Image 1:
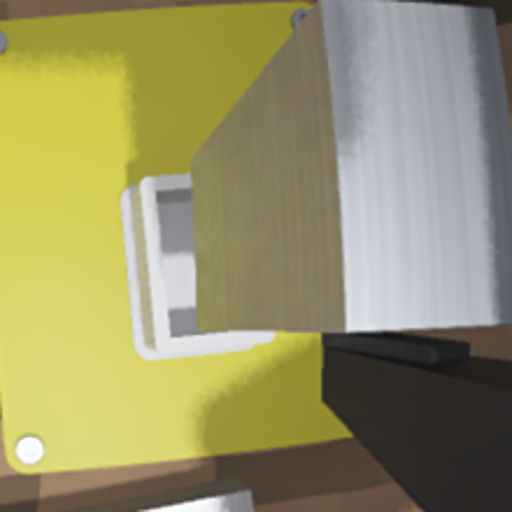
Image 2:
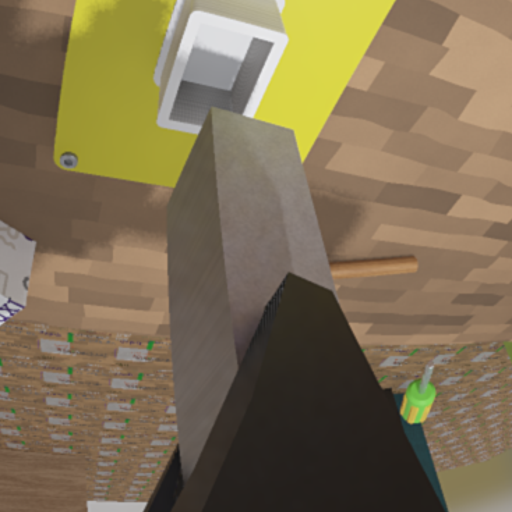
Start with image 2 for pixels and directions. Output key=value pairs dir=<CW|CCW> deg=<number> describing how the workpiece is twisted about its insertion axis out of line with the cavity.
dir=CW deg=4.1
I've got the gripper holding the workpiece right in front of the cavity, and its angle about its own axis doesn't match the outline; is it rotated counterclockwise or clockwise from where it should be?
It's rotated 4.1° clockwise from where it should be.
